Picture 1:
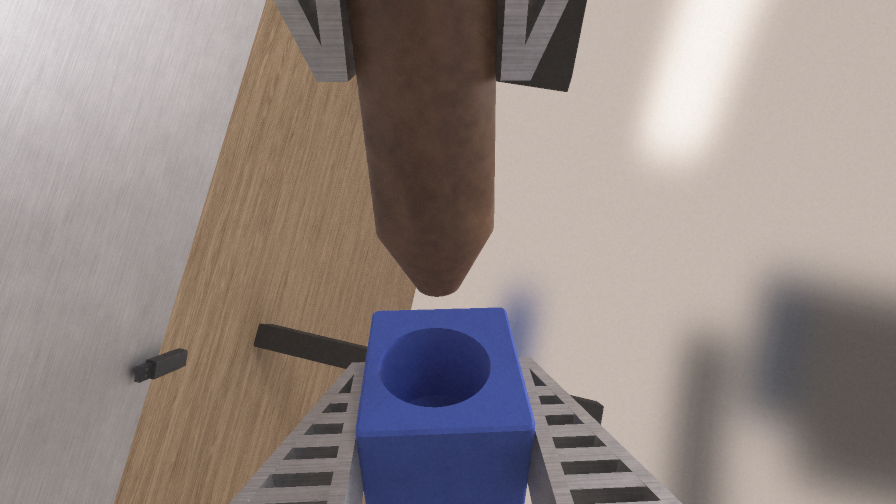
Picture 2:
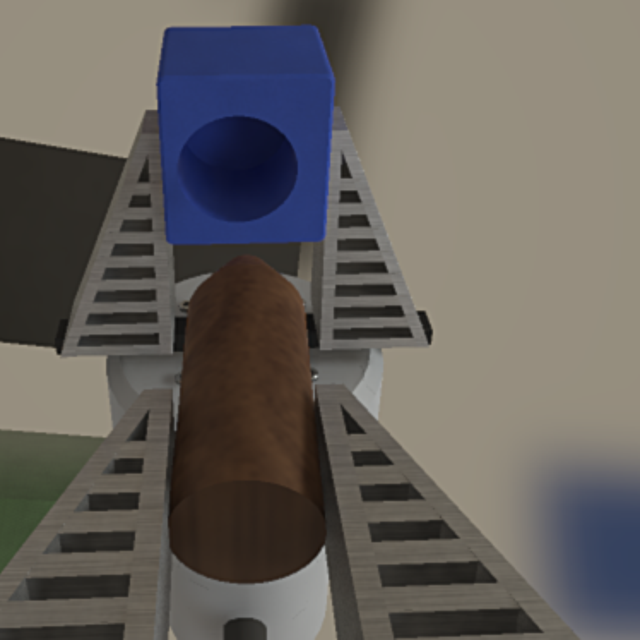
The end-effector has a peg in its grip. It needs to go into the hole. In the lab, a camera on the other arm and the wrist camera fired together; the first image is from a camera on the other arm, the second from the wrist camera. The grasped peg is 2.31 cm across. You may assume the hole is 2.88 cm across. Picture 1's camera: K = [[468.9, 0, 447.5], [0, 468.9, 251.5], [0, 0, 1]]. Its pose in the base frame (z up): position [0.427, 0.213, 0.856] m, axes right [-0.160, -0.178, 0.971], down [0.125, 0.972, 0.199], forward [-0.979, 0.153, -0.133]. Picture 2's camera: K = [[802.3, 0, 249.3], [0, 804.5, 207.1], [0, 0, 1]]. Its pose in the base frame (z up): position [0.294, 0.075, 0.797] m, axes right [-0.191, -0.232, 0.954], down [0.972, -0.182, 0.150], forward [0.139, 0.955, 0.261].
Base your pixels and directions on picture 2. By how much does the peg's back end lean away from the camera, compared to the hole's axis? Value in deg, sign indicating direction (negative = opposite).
0
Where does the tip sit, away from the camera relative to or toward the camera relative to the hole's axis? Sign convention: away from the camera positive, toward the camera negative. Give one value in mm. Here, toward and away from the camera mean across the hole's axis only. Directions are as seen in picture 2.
8
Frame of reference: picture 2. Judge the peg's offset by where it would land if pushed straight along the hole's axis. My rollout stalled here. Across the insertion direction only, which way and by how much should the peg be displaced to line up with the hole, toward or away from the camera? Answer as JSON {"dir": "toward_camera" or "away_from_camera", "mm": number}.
{"dir": "toward_camera", "mm": 8}
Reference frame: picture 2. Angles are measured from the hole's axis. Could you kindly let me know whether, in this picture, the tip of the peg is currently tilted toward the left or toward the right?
The tip is tilted toward the right.
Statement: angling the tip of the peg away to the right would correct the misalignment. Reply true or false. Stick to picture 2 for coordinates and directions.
false
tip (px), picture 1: [438, 284]
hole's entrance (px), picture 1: [434, 363]
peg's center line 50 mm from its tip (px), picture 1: [423, 20]
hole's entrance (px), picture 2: [237, 171]
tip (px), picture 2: [246, 273]
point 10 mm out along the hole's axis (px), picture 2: [238, 192]
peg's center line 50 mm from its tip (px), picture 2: [246, 459]
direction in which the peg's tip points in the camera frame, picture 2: [0.00, -0.52, 0.86]
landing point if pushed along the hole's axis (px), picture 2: [241, 200]
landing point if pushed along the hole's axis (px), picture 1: [439, 386]
